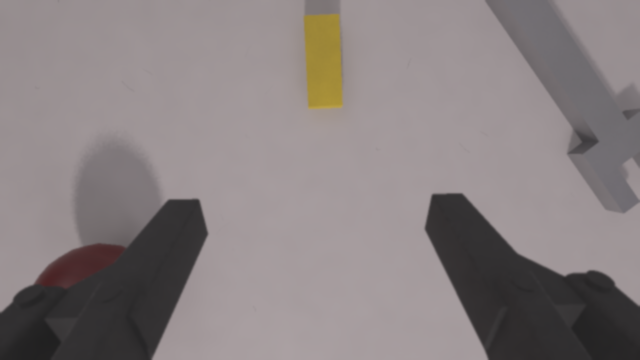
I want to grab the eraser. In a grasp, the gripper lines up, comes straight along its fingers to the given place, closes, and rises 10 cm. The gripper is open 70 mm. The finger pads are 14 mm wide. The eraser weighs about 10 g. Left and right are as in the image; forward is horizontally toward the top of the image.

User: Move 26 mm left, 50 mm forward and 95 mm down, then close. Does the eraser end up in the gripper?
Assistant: No.

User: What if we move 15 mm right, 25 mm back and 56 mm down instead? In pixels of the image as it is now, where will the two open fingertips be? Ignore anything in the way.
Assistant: (276, 242) and (414, 239)

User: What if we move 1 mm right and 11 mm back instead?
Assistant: (208, 252) and (428, 247)
